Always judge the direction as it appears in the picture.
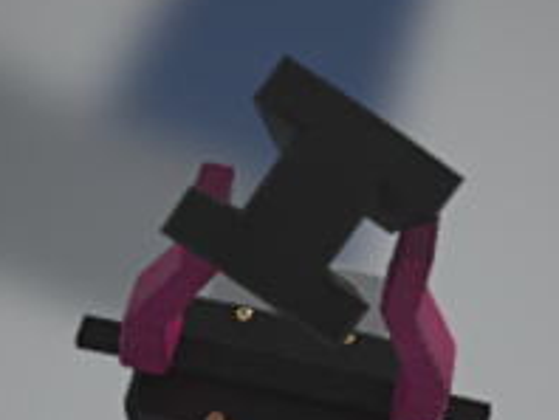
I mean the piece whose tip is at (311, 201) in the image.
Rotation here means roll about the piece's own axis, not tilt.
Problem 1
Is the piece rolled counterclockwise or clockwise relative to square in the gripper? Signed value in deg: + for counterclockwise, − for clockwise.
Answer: -22
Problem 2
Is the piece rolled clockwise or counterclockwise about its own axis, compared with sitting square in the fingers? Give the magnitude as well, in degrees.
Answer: Clockwise, 22°
